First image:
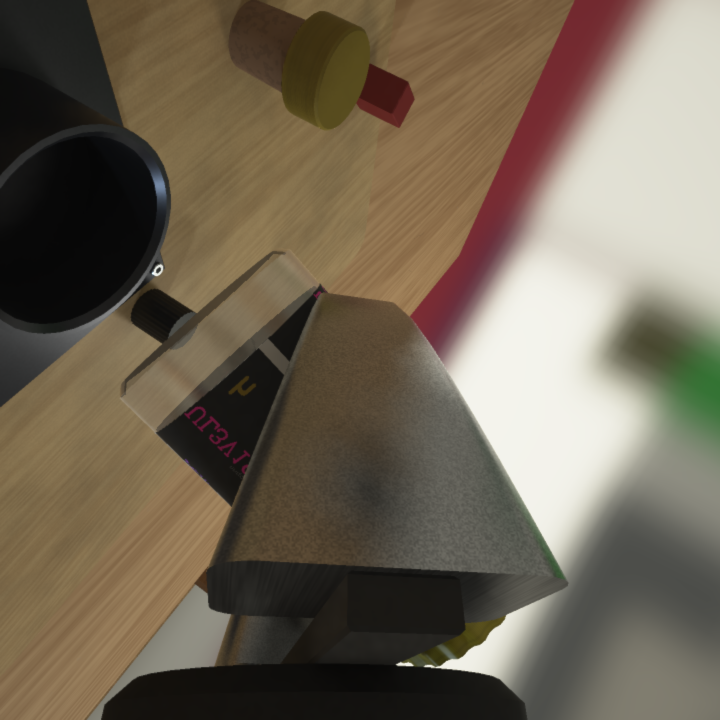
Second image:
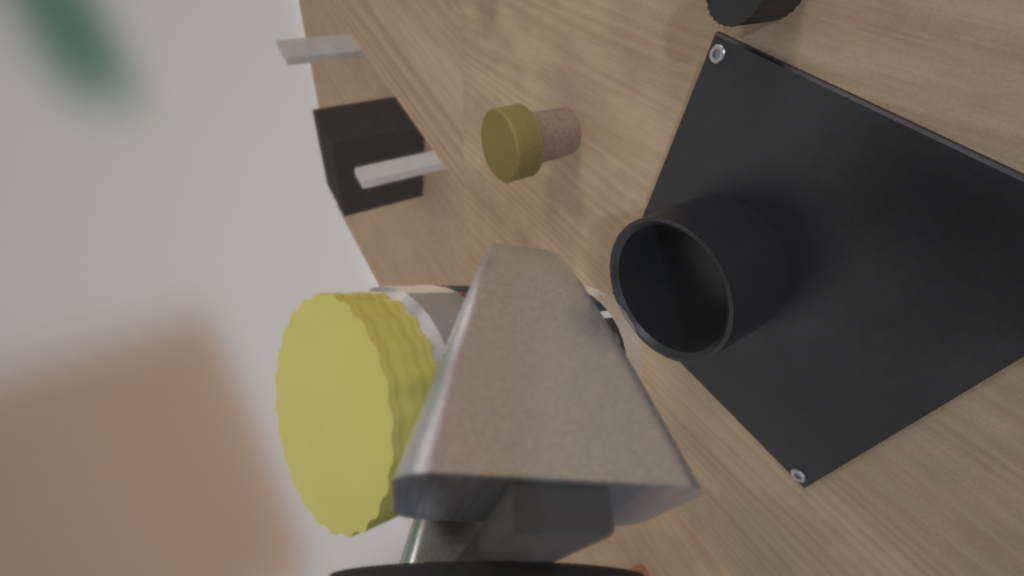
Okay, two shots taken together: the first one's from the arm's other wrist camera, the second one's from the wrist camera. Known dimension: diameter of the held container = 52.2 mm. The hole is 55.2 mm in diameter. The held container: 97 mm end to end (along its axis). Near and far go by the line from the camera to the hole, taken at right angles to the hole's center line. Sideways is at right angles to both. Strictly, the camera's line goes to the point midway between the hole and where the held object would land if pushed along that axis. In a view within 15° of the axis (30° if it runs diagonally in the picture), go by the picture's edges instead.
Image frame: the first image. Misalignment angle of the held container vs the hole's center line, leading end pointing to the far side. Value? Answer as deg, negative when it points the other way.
-25.0
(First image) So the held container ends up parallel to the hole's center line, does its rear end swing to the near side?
yes
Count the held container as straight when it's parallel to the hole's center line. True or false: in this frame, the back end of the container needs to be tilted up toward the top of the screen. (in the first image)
True
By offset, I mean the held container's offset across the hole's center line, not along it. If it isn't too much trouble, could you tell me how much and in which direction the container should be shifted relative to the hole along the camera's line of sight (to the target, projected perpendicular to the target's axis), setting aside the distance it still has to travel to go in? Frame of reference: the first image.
8.9 mm away from the camera
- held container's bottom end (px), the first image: (202, 315)
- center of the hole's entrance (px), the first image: (86, 239)
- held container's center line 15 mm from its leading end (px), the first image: (245, 361)
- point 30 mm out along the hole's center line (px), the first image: (170, 293)
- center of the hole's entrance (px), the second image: (663, 292)
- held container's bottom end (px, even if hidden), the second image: (578, 355)
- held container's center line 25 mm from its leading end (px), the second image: (537, 364)
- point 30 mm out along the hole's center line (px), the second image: (608, 319)
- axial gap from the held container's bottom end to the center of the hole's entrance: 45.4 mm
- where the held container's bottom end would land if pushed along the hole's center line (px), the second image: (663, 311)
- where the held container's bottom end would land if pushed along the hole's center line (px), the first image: (64, 227)
